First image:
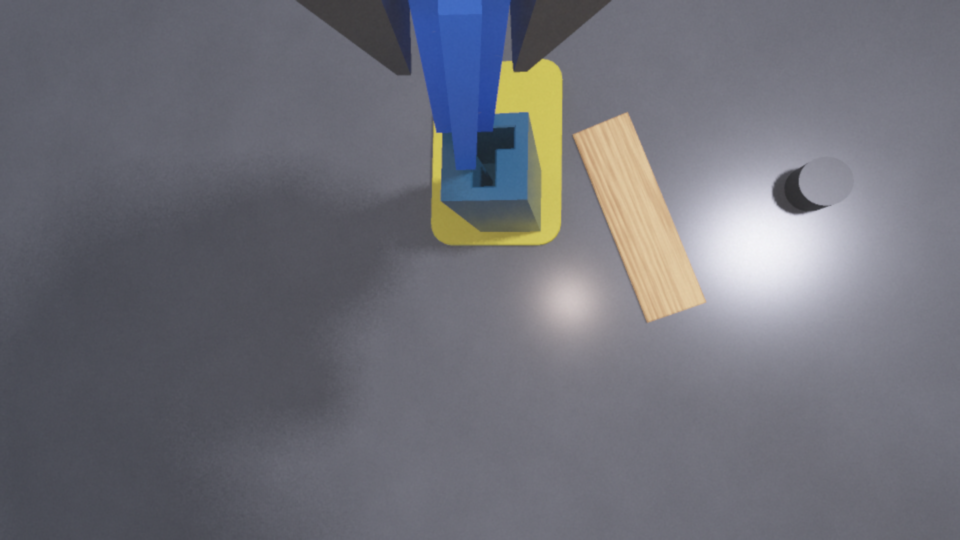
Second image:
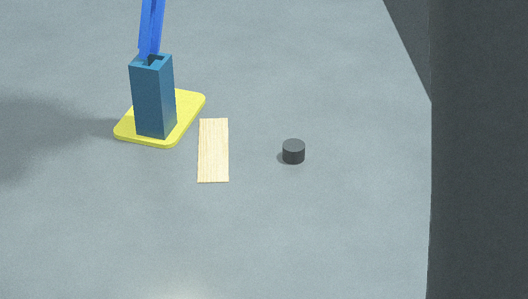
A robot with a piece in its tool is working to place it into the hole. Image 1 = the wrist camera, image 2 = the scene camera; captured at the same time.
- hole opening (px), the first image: (484, 156)
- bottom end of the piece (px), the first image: (464, 141)
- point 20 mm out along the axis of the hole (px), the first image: (471, 136)
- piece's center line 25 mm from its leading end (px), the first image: (463, 111)
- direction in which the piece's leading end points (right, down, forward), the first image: [-0.02, 0.05, 1.00]
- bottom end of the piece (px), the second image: (145, 53)
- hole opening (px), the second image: (150, 59)
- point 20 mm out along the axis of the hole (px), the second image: (148, 38)
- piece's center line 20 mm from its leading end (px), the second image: (147, 33)
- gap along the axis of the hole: 3 mm
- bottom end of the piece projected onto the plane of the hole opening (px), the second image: (146, 56)
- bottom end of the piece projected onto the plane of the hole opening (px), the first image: (466, 144)

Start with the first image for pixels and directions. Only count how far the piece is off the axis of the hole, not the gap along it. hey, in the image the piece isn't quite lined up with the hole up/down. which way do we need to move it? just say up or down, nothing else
down

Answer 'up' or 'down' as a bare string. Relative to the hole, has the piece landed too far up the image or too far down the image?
up

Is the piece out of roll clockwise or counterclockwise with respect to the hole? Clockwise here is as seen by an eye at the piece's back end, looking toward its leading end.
counterclockwise

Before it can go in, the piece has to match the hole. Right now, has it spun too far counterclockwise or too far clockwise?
counterclockwise

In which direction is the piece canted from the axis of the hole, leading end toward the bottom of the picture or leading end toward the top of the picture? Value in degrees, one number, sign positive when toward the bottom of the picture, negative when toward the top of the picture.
-1

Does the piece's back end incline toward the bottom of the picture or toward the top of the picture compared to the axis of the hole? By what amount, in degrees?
1 degree down

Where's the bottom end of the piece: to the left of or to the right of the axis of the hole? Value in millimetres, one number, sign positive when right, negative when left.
-6

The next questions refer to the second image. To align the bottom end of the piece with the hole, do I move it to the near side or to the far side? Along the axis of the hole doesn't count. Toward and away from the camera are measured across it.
near side

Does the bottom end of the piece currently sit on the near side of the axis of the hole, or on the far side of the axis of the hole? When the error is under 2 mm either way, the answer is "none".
far side
